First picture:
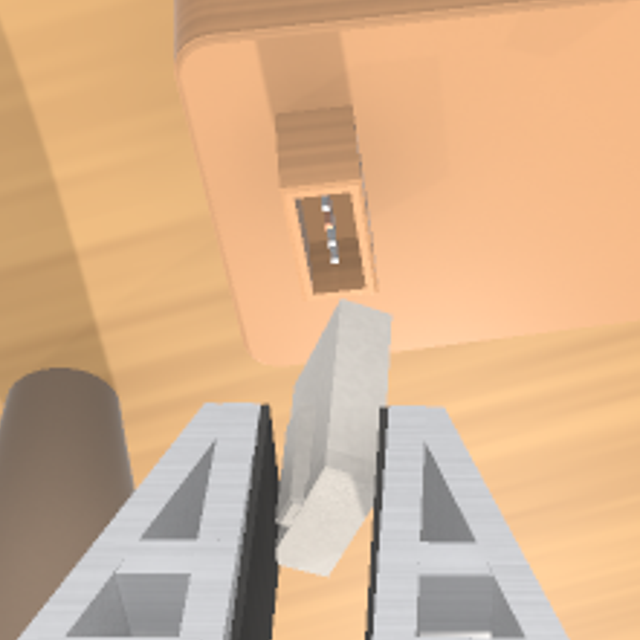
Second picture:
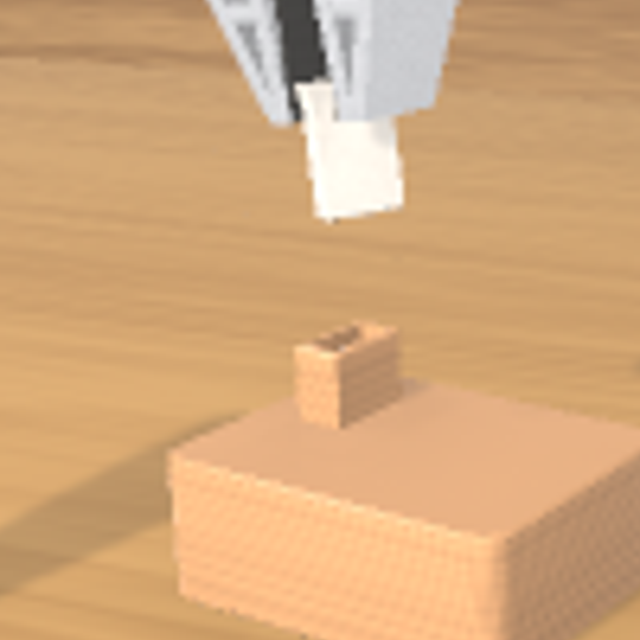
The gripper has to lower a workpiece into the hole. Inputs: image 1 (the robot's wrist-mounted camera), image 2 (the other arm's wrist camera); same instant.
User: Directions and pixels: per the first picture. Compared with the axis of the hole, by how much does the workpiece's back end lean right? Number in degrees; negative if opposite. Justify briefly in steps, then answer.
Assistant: Tip at (342, 348)
20 mm back along its center line: (327, 514)
If it were straight, that would be at (358, 514)
The difference has a component of 30.8 px left
At about 11.69 px/mm, that's 30.8 / 11.69 = 2.6 mm
Its back end leans asin(2.6 / 20) = 7° that way, so its tip points right
So: -7

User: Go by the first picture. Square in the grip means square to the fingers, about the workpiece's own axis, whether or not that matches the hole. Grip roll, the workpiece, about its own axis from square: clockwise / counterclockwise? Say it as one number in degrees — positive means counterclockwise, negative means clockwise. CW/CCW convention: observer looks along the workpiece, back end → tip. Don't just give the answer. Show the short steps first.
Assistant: Across its tip, its midline runs from (317, 341) to (366, 356)
Square in the fingers, that would run from (315, 348) to (368, 349)
So it's rolled about 23° clockwise
So: -23

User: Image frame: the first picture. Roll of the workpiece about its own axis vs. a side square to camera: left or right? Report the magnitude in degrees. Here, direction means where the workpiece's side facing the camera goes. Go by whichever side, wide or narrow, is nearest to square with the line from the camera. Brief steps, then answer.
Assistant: Across its tip, its midline runs from (317, 341) to (366, 356)
Square to the camera, that would run from (315, 346) to (368, 351)
So it's rolled about 17° right
So: Right, 17°

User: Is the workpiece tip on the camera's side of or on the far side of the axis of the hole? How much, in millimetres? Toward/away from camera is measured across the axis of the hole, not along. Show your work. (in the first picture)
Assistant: The first picture: tip at (342, 348), hole at (331, 245)
The second picture: tip at (361, 212), hole at (348, 337)
Let g be the gap along the axis, d the offset away from the first picture's camera, and s the offset to the right in the first picture
s ≈ 0.1 mm
In the first picture it looks 9.8 mm out along the axis: 0.67 g + 0.74 d = 9.8
In the second picture it looks 19.5 mm out along the axis: 0.95 g - 0.22 d - 0.21 s = 19.5
Solving: g = 19.5 mm, d = -4.4 mm
So: Camera's side, 4.4 mm

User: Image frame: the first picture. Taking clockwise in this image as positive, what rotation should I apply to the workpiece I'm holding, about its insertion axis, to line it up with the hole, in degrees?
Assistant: -28°
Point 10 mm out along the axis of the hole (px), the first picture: (338, 311)
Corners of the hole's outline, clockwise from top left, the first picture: (294, 198), (350, 192), (366, 288), (313, 294)
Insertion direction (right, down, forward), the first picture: [-0.18, -0.75, 0.64]
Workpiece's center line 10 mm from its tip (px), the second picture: (352, 149)
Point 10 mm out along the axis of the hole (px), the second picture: (345, 277)
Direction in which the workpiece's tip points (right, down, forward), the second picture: [0.10, 0.95, 0.29]
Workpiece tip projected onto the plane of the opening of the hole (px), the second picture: (367, 330)
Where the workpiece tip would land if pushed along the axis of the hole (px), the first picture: (328, 212)
